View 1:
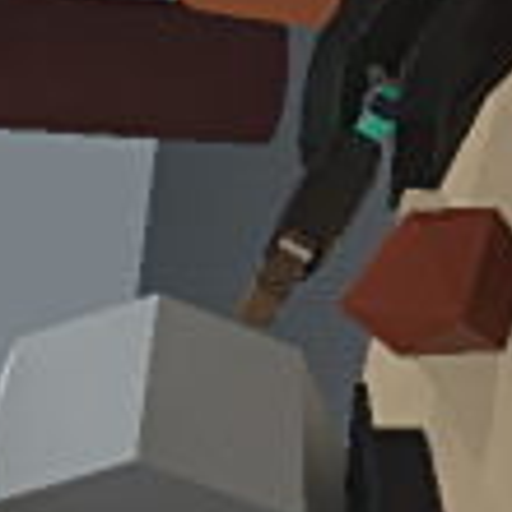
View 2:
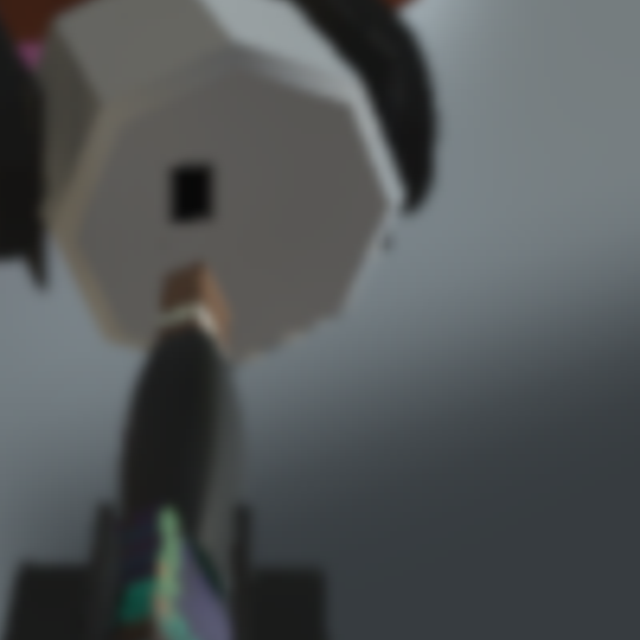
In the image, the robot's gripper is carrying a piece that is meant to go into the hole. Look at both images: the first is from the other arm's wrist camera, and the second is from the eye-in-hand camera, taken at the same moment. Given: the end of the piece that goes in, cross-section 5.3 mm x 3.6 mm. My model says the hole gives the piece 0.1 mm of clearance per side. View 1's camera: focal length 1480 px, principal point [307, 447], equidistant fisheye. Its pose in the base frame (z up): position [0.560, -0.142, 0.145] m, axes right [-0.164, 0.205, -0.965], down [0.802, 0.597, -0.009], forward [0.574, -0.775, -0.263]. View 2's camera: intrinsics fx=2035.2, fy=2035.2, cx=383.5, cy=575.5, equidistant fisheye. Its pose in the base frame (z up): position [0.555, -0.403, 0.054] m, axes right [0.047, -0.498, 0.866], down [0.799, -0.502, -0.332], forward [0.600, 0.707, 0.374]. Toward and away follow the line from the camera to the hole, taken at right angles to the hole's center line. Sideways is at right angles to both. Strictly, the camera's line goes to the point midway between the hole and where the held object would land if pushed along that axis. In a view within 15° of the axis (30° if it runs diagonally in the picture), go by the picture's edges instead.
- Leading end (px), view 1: [258, 309]
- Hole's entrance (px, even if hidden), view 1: [207, 418]
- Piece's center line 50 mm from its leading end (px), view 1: [372, 128]
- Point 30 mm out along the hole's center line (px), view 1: [218, 260]
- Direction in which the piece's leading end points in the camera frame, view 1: [-0.26, 0.55, -0.79]
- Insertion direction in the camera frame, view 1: [0.02, 0.58, -0.81]
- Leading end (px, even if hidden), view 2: [196, 288]
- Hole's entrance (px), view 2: [191, 193]
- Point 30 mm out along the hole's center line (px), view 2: [284, 345]
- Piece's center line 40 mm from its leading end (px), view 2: [176, 565]
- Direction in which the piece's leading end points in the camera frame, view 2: [-0.04, -0.58, 0.82]
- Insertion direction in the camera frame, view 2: [-0.32, -0.56, 0.77]
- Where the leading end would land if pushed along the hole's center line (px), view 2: [144, 195]
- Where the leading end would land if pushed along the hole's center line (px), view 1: [256, 417]

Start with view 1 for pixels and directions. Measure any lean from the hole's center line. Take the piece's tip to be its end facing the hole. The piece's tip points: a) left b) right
a

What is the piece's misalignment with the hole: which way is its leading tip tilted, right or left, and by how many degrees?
Left, 16 degrees

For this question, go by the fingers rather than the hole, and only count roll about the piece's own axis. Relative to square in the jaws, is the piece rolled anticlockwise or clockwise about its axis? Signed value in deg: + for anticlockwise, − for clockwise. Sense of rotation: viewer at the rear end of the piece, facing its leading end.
+23

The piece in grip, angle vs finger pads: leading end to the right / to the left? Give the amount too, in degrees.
0°

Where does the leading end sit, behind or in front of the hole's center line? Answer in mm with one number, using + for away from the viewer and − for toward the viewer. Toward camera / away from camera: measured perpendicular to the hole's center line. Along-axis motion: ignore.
-0.3

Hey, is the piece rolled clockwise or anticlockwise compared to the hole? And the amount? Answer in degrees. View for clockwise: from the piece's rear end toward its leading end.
Anticlockwise, 23°

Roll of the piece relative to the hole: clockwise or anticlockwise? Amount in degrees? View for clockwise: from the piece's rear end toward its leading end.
Anticlockwise, 23°

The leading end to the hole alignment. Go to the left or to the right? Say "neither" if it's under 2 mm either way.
Left
